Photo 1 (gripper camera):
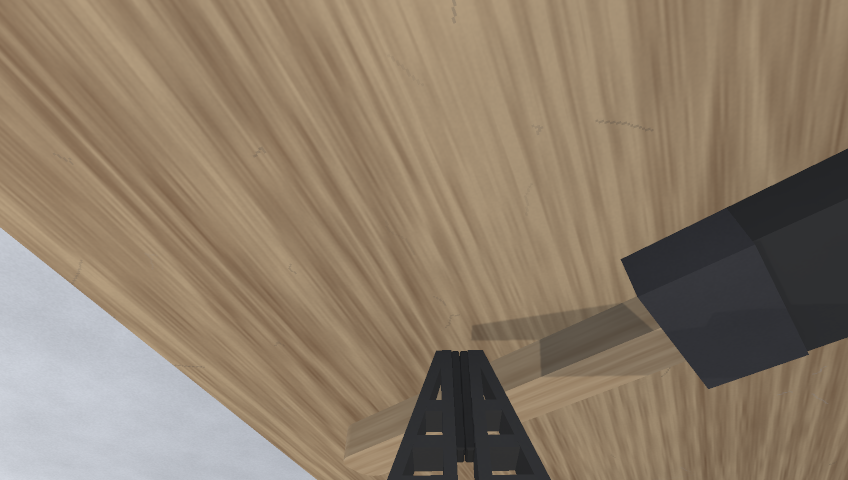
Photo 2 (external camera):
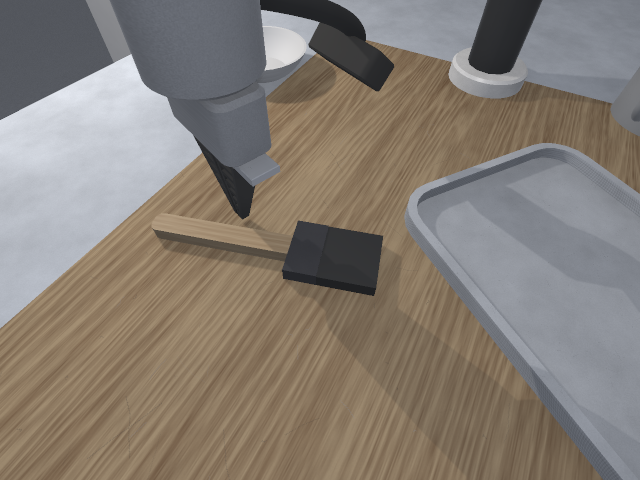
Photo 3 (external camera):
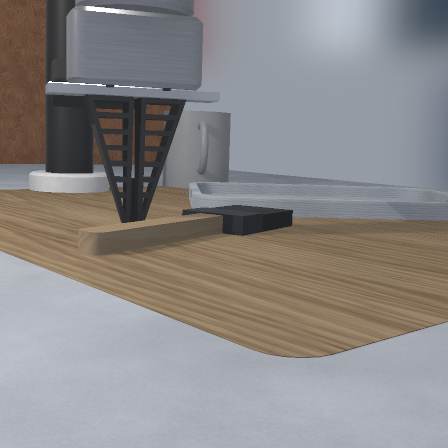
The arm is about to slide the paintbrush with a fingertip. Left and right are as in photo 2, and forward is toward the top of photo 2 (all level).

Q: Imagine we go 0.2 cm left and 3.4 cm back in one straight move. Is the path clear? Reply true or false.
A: false
